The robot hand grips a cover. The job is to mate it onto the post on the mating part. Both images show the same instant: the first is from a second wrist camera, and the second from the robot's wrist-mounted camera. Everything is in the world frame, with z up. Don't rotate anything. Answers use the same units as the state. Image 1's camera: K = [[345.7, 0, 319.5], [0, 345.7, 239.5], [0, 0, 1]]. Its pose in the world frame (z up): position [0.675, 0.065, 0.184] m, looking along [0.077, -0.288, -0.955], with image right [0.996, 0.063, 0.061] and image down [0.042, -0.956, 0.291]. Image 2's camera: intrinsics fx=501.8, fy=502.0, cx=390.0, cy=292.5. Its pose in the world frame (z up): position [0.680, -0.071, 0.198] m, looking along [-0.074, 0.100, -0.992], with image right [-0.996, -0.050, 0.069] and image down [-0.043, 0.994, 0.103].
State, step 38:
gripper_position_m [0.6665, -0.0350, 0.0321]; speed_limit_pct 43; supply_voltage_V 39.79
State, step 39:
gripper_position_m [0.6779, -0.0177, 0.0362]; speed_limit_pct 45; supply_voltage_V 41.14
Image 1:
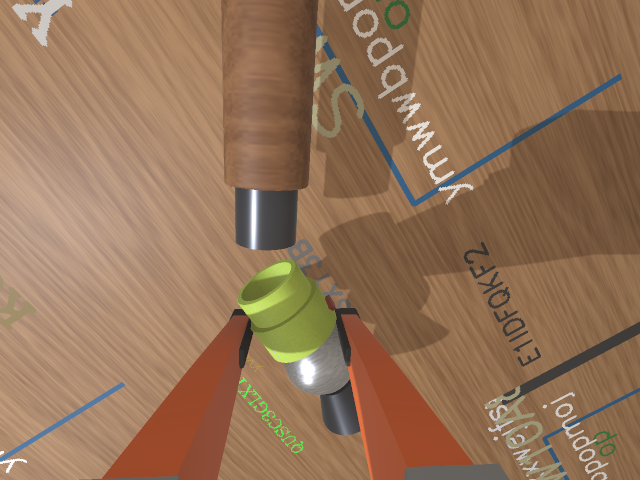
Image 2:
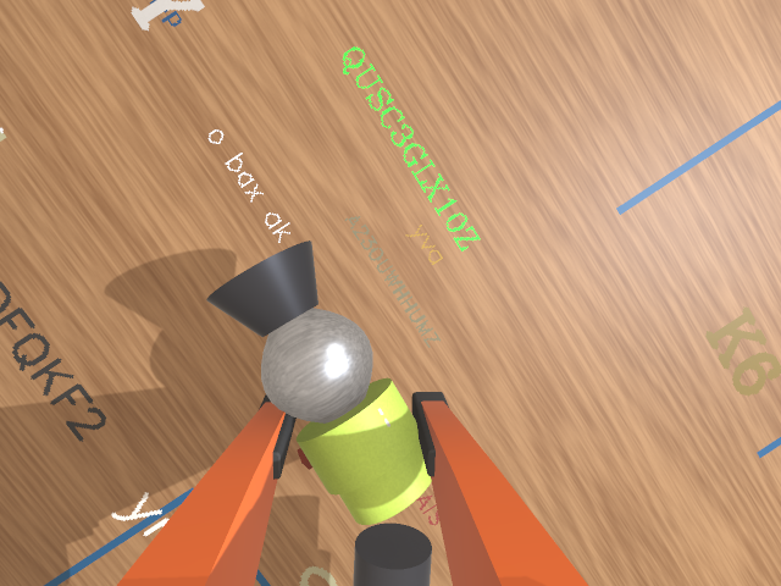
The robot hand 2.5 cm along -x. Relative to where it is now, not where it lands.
[-0.0250, 0.0000, 0.0000]
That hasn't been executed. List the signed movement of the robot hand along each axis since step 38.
[0.0114, 0.0173, 0.0041]
